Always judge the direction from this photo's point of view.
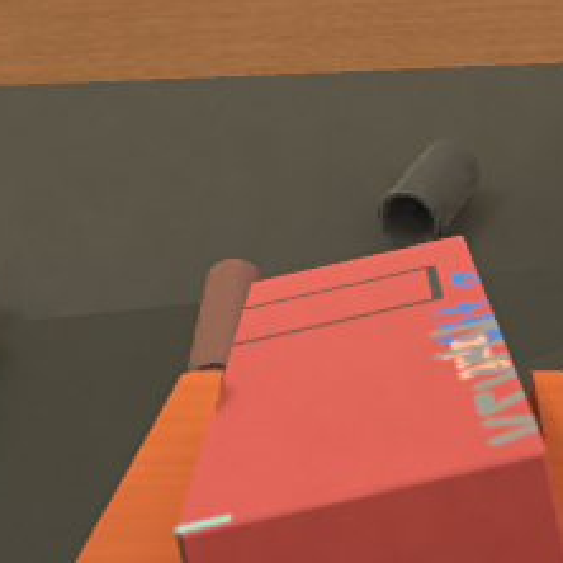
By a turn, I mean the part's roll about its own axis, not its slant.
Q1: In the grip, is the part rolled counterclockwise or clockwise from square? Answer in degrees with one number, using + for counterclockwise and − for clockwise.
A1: 13
